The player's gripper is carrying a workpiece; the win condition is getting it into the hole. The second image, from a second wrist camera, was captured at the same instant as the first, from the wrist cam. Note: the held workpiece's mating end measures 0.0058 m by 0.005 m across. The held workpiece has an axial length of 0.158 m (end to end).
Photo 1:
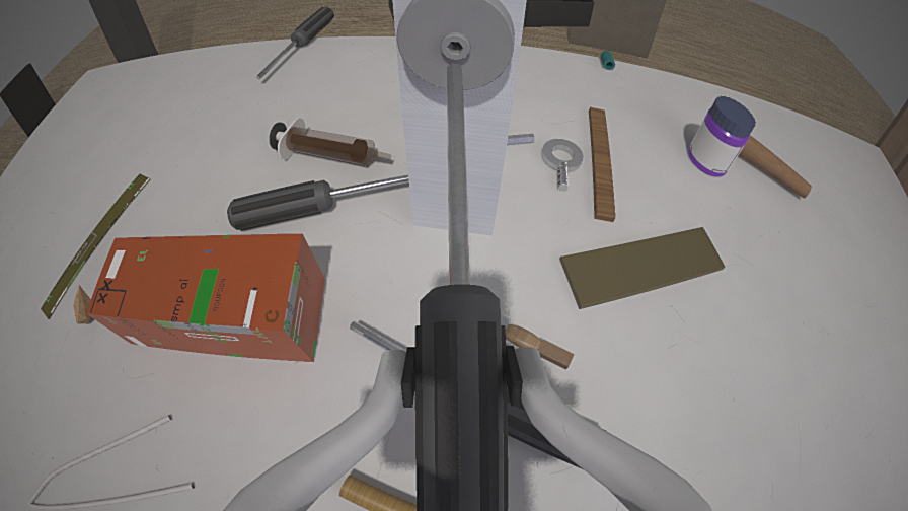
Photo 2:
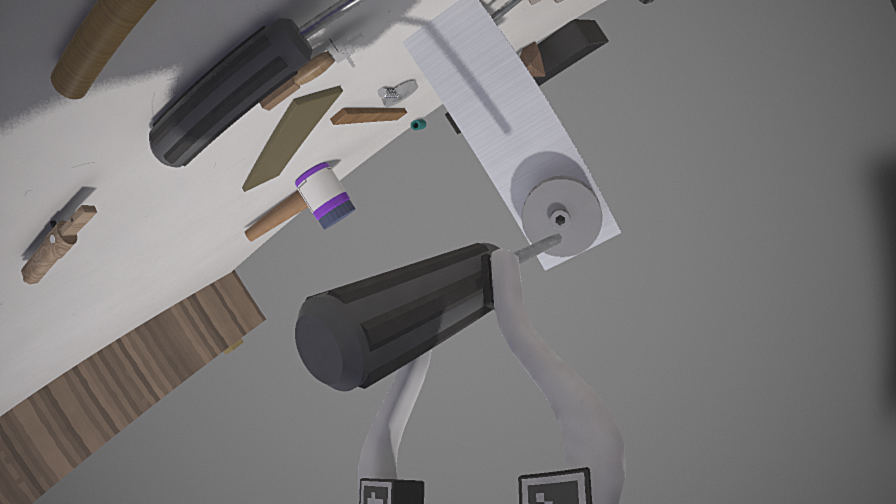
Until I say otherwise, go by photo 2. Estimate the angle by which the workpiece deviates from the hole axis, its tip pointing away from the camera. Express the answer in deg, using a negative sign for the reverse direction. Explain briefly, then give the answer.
Tip at [557, 238]
50 mm back along its center line: [522, 255]
If it were straight, that would be at [552, 275]
The difference has a component of 13.3 px closer to the camera
At about 2.18 px/mm, that's 13.3 / 2.18 = 6.1 mm
Its tail end leans asin(6.1 / 50) = 7° that way, so its tip points farther from the camera
=> 7
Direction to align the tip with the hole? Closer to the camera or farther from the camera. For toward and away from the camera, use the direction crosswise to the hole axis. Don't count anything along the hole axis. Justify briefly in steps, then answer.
Photo 2: tip at [557, 238], hole at [560, 219]
Photo 1: tip at [454, 67], hole at [455, 48]
Let g be the gap along the axis, d the offset away from photo 2's camera, and s the offset to the right in photo 2
s ≈ -0.3 mm
In photo 2 it looks 9.9 mm out along the axis: 0.27 g + 0.96 d = 9.9
In photo 1 it looks 7.1 mm out along the axis: 0.5 g - 0.81 d - 0.32 s = 7.1
Solving: g = 21.1 mm, d = 4.4 mm
=> closer
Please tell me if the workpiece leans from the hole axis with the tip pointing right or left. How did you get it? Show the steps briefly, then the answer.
Tip at [557, 238]
50 mm back along its center line: [522, 255]
If it were straight, that would be at [552, 275]
The difference has a component of 32.9 px left
At about 2.34 px/mm, that's 32.9 / 2.34 = 14.1 mm
Its tail end leans asin(14.1 / 50) = 16° that way, so its tip points right
=> right
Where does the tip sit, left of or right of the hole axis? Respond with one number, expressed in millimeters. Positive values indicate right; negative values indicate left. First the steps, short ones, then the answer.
Tip at [557, 238], hole at [560, 219]
Gap along the axis ≈ 21.1 mm
Pushed straight in, it lands at [558, 227]
Its miss has a component of 0.5 px left
Scale that way ≈ 1.69 px/mm
Offset = 0.5 / 1.69 = 0.3 mm
=> -0.3
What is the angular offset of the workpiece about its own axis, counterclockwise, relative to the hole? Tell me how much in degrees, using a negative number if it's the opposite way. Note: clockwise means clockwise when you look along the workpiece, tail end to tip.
-16
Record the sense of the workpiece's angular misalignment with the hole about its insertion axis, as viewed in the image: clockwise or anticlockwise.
clockwise
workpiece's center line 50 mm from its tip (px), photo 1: [457, 191]
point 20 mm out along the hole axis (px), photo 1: [447, 73]
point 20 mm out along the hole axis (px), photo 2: [559, 230]
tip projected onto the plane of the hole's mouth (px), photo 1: [461, 41]
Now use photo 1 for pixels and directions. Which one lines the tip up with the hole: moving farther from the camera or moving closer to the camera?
farther
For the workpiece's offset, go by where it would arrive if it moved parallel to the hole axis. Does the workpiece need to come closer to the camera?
No.
